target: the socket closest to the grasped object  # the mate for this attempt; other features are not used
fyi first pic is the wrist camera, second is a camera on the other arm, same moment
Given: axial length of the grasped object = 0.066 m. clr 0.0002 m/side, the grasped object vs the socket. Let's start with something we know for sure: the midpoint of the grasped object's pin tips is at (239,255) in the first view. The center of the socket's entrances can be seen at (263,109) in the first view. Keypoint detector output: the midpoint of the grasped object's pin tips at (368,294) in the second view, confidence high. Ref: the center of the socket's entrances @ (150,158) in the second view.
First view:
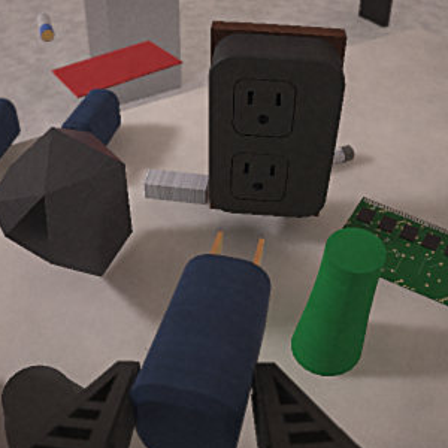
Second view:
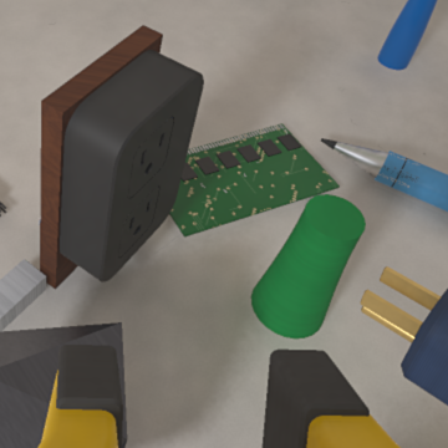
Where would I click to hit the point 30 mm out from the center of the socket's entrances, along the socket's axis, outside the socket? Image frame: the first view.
(261,148)

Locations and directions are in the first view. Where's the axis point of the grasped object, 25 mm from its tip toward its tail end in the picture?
(222,312)

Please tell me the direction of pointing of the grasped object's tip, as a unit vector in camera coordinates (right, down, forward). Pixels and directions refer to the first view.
[0.23, -0.42, 0.88]

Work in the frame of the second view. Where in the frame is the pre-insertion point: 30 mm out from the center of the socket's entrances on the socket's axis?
(218,197)

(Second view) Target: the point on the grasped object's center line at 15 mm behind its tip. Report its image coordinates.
(415,322)

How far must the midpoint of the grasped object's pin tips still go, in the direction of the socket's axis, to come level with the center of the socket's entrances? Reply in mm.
88.1 mm

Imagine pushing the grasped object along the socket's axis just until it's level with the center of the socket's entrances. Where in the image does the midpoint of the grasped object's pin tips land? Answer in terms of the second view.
(144,163)

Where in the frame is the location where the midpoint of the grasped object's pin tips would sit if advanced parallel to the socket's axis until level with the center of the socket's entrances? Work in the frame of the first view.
(253,107)

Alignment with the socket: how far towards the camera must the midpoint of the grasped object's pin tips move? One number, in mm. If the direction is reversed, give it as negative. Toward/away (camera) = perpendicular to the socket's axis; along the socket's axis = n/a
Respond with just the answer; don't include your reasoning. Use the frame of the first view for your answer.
-0.4

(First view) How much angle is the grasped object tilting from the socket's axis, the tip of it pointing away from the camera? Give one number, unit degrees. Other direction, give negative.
7.0

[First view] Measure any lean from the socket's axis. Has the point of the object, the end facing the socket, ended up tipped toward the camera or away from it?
Away from it

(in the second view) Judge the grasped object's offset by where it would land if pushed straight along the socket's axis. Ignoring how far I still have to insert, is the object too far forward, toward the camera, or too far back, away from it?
It's too far forward.

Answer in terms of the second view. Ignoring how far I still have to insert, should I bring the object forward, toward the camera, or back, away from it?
I should bring it back.
